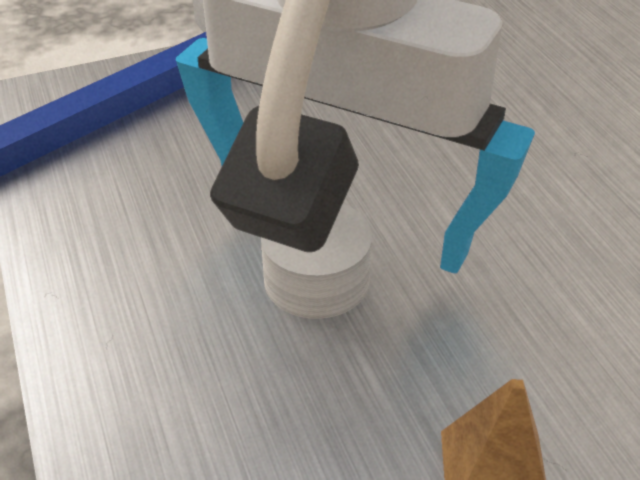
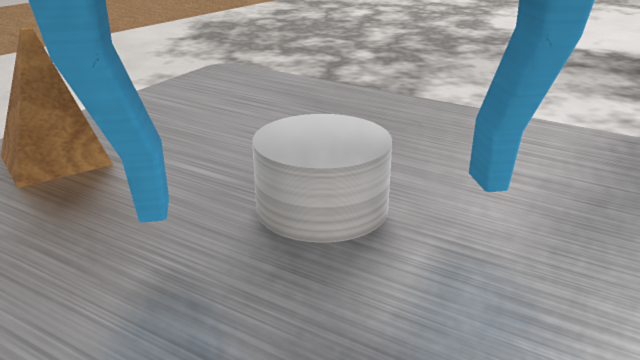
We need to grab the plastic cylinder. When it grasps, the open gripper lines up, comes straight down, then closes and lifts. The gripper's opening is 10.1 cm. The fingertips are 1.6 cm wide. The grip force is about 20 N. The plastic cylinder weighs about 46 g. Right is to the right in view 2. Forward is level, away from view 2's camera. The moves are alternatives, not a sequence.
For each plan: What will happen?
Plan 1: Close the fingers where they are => It slips out as the fingers close.
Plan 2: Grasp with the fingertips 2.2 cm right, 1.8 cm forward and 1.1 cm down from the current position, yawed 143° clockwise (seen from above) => It slips out as the fingers close.
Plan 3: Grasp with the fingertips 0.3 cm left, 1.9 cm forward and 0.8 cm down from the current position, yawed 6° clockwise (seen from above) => It's held firmly, and lifts cleanly.
